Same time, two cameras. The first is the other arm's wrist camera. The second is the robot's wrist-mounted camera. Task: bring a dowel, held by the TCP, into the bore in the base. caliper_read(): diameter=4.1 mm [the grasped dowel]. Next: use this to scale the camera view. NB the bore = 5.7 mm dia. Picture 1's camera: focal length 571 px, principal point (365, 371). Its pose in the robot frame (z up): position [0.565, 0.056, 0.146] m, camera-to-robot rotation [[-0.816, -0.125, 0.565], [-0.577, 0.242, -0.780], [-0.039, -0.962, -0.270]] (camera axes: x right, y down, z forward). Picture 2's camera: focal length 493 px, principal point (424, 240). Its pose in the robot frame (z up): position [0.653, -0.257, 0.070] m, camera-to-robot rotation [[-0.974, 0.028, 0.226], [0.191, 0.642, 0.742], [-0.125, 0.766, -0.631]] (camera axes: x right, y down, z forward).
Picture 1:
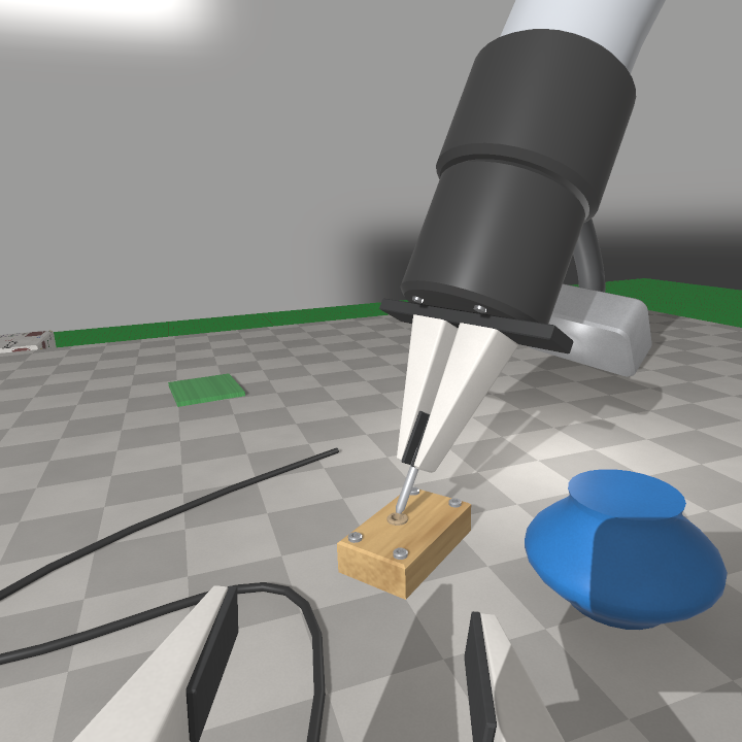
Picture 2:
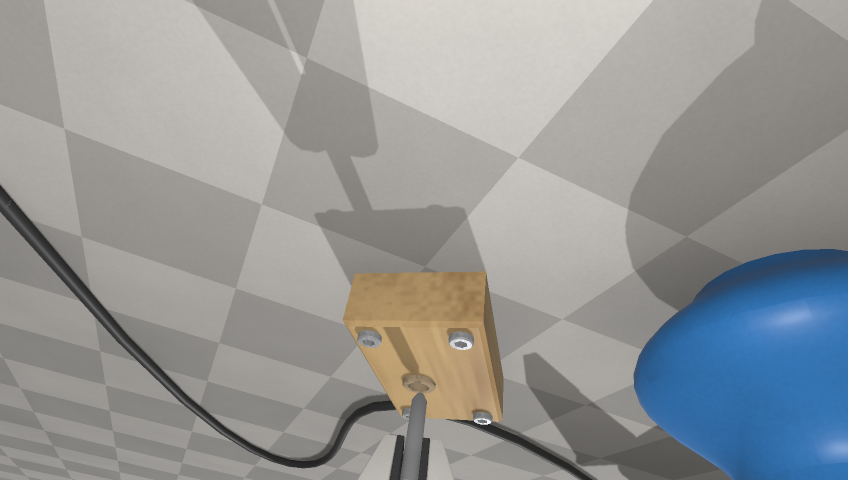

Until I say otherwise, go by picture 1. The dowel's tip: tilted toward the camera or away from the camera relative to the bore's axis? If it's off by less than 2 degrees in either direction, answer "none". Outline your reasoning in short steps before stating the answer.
If it were straight, the dowel would be seen about 60° from end-on
It's seen about 82° from end-on
Its back end leans 82 - 60 = 22° away from the camera, so its tip points toward the camera
Answer: Toward
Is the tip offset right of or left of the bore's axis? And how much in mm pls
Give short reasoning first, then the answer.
Tip at (398, 512), bore at (397, 517)
Gap along the axis ≈ 2.4 mm
Pushed straight in, it lands at (398, 517)
Its miss has a component of 1.1 px right
Scale that way ≈ 2.29 px/mm
Offset = 1.1 / 2.29 = 0.5 mm
Answer: Right, 0.5 mm
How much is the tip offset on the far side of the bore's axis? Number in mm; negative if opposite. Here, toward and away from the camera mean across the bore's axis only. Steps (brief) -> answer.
Picture 1: tip at (398, 512), bore at (397, 517)
Picture 2: tip at (420, 396), bore at (418, 387)
Let g be the gap along the axis, d the offset away from picture 1's camera, and s the offset to the right in picture 1
s ≈ 0.5 mm
In picture 1 it looks 1.8 mm out along the axis: 0.87 g + 0.5 d = 1.8
In picture 2 it looks 2.2 mm out along the axis: 0.92 g - 0.26 d - 0.28 s = 2.2
Solving: g = 2.4 mm, d = -0.6 mm
Answer: -0.6
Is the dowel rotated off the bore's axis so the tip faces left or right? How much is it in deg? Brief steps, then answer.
Tip at (398, 512)
10 mm back along its center line: (406, 491)
If it were straight, that would be at (397, 492)
The difference has a component of 8.4 px right
At about 2.31 px/mm, that's 8.4 / 2.31 = 3.6 mm
Its back end leans asin(3.6 / 10) = 21° that way, so its tip points left
Answer: Left, 21 degrees
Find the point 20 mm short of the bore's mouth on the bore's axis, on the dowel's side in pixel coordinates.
(396, 475)
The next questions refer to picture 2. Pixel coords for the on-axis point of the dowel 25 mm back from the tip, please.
(410, 469)
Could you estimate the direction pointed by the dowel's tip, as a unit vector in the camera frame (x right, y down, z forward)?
[0.08, -0.36, 0.93]
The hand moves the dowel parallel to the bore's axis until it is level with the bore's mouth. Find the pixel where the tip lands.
(421, 387)
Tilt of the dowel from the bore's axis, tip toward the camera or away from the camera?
Away
